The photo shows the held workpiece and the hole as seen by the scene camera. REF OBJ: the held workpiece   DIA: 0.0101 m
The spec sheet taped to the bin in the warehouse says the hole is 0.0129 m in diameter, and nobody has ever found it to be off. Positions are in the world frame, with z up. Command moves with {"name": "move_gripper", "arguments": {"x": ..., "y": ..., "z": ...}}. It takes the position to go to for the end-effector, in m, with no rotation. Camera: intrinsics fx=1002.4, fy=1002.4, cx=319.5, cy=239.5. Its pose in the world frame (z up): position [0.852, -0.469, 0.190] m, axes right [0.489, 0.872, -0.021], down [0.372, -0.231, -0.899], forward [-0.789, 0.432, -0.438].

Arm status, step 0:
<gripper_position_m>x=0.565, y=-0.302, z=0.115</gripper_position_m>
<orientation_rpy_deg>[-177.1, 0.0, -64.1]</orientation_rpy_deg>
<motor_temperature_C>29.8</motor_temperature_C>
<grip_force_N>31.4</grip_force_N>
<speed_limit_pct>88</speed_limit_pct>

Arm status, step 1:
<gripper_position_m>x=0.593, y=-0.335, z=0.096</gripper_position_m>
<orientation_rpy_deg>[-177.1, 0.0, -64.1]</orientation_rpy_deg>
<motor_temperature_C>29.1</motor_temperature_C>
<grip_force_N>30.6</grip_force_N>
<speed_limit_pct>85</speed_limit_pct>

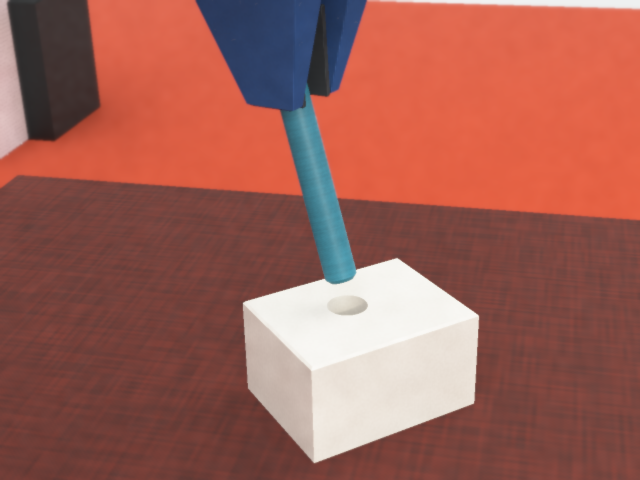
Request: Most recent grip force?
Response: 30.6 N
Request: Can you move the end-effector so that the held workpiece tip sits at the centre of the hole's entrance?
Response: {"name": "move_gripper", "arguments": {"x": 0.595, "y": -0.334, "z": 0.088}}
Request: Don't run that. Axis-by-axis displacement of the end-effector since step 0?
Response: x=0.028, y=-0.033, z=-0.019
